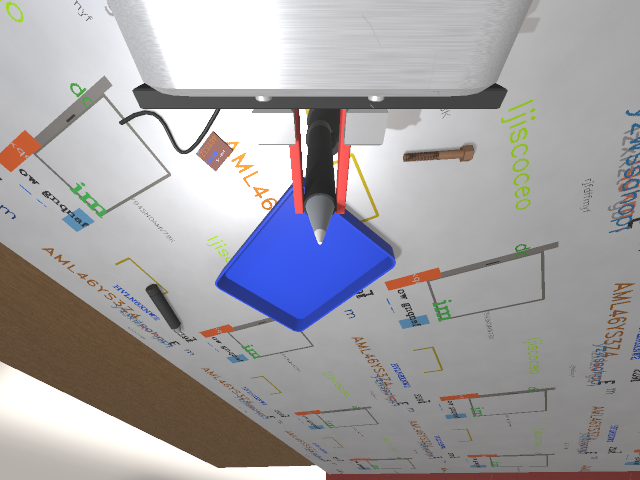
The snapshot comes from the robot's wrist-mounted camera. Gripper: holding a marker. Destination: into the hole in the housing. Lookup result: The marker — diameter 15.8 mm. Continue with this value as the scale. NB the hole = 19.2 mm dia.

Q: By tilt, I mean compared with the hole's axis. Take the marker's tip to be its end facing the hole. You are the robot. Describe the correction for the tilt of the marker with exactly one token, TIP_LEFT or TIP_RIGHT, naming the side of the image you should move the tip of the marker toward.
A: TIP_RIGHT
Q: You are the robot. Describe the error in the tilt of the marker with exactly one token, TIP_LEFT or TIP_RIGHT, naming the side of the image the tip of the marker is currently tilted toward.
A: TIP_LEFT
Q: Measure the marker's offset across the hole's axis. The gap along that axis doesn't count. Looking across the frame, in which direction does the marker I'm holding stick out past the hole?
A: To the left.
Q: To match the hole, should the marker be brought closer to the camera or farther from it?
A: Farther
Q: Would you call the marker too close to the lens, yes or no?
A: Yes
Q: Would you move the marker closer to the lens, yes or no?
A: No
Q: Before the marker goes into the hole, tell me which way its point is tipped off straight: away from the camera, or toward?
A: Away
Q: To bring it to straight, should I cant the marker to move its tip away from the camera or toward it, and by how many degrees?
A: Tip toward the camera, 2°
